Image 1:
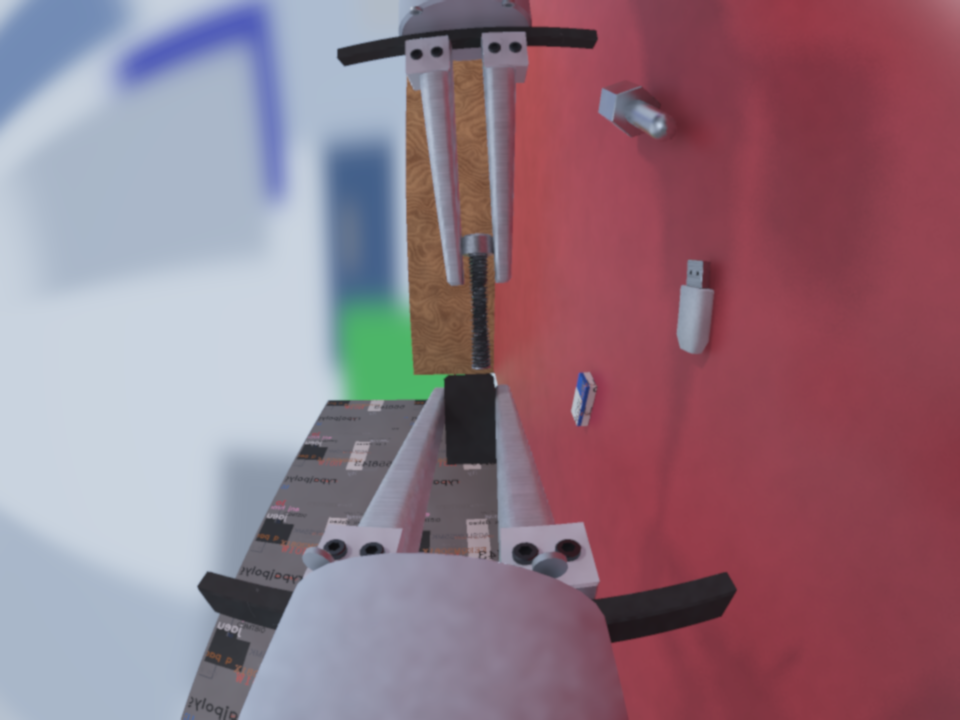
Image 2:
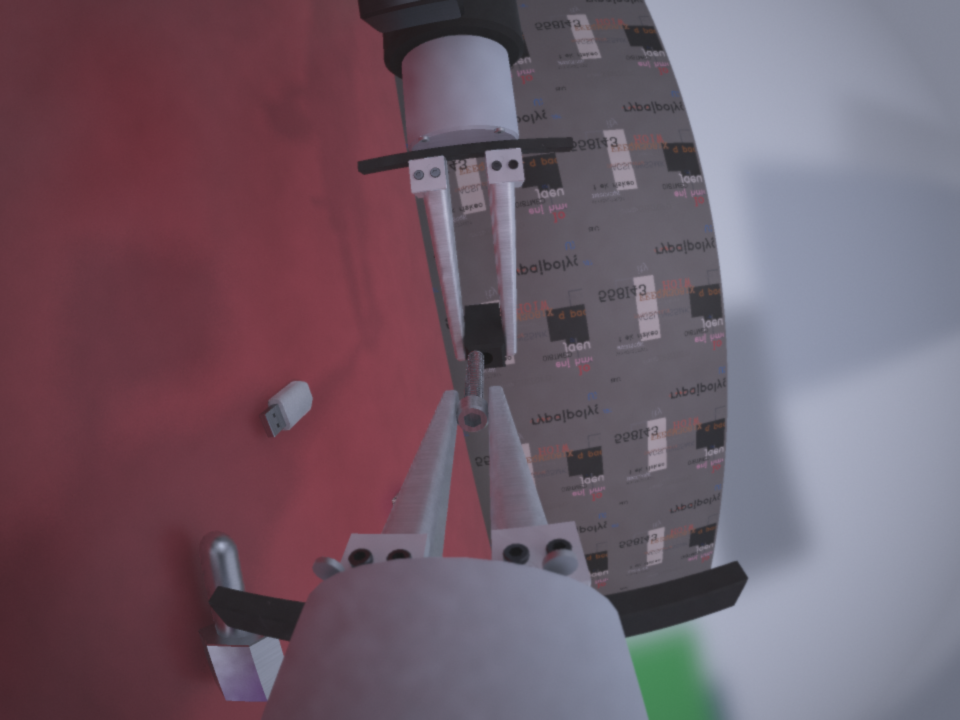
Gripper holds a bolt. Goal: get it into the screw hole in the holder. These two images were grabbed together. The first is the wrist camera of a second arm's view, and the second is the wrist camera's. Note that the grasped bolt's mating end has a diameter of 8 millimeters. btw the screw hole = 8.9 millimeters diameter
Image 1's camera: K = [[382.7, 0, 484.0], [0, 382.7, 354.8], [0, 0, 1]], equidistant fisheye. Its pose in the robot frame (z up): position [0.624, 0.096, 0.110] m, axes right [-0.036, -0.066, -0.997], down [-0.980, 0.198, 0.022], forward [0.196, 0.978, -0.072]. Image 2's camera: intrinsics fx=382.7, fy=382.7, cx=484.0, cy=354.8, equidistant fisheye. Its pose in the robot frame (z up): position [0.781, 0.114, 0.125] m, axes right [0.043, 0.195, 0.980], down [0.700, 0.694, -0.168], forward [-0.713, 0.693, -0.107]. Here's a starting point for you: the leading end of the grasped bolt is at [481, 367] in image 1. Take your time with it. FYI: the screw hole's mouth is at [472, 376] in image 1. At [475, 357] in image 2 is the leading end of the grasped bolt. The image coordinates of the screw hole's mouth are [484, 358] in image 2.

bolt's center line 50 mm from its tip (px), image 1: [477, 240]
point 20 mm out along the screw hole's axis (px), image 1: [470, 328]
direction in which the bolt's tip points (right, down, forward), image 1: [0.03, 0.99, 0.12]
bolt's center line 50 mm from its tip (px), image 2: [472, 417]
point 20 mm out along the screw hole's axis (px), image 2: [486, 389]
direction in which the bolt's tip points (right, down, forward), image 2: [0.00, -0.45, 0.90]
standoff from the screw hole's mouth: 3 mm
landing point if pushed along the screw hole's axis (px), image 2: [475, 353]
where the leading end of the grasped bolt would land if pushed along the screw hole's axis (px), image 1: [481, 374]

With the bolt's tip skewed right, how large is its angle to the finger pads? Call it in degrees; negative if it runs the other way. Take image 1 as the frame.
-1

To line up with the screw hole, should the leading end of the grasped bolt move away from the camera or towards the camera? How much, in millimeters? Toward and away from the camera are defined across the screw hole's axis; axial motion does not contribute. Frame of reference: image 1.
away, 4 mm

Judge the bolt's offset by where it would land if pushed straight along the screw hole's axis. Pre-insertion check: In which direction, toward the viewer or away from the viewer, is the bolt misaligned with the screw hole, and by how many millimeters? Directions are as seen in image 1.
Toward the viewer, 4 mm

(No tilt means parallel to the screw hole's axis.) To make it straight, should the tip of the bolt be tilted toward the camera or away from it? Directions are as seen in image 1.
The tip should be tilted 18° toward the camera.

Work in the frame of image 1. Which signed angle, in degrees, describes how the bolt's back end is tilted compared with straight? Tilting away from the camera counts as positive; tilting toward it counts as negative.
-18°

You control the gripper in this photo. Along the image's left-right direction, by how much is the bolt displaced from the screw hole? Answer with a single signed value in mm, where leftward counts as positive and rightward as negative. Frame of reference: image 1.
-4 mm

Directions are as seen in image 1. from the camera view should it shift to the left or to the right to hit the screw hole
to the left
